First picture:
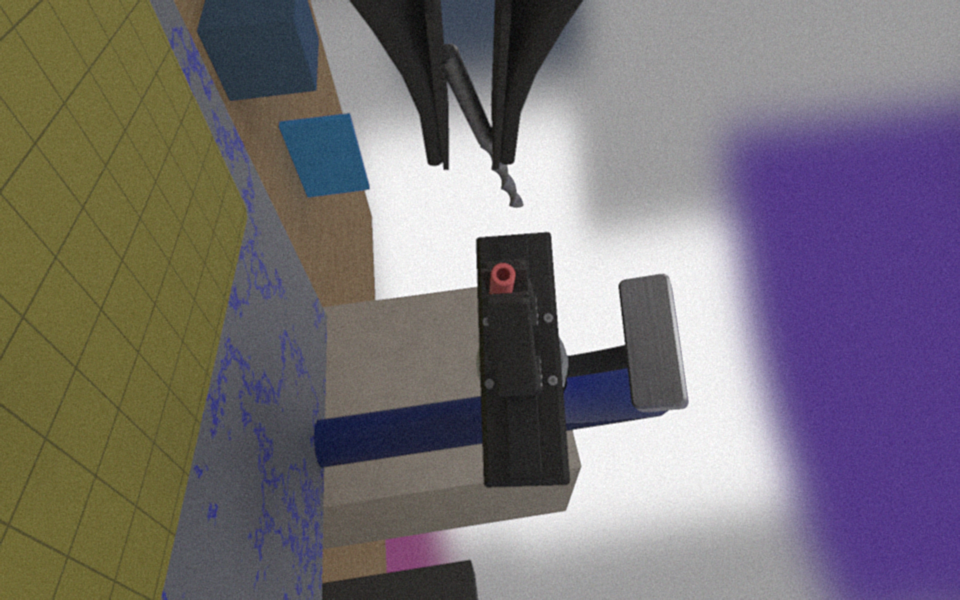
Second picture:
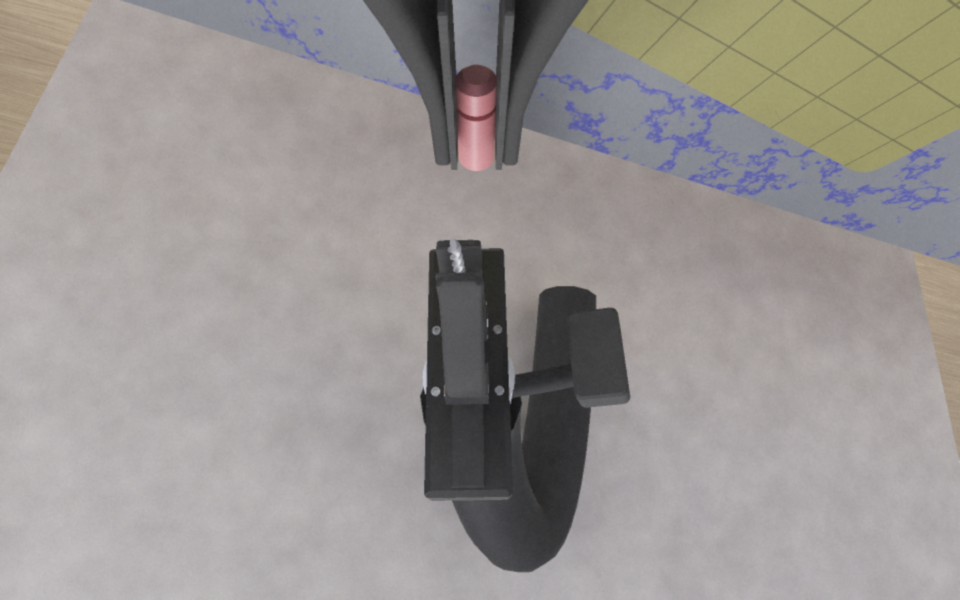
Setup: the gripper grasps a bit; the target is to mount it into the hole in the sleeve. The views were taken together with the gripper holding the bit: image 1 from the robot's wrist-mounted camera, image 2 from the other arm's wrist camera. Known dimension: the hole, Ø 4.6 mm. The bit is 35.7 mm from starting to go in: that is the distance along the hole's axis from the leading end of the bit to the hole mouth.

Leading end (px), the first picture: (516, 205)
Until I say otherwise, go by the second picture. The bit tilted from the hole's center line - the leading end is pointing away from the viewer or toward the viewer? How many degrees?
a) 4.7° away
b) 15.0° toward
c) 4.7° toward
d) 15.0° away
b
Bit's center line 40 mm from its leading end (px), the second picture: (459, 272)
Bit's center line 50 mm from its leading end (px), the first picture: (463, 90)
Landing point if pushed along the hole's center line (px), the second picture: (446, 166)
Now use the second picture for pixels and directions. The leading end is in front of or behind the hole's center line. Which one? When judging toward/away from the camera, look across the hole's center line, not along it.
In front
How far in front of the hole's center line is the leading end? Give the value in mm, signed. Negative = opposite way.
2.1
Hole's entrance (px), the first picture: (503, 274)
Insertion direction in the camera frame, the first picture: [0.00, 0.28, 0.96]
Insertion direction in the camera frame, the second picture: [0.00, -0.39, -0.92]
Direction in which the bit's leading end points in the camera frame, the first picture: [0.26, 0.25, 0.93]
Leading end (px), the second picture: (453, 244)
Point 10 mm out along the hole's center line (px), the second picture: (476, 183)
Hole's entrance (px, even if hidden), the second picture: (476, 157)
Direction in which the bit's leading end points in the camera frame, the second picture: [-0.01, -0.13, -0.99]
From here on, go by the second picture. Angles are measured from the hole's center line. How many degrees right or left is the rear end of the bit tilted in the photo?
1.6° right.
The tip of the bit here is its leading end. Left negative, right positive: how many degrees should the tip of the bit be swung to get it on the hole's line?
1.6°
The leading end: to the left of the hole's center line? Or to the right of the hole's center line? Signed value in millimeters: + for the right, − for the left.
-6.7
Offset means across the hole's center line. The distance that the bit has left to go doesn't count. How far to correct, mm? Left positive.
-6.7 mm
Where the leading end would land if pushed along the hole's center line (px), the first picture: (509, 255)
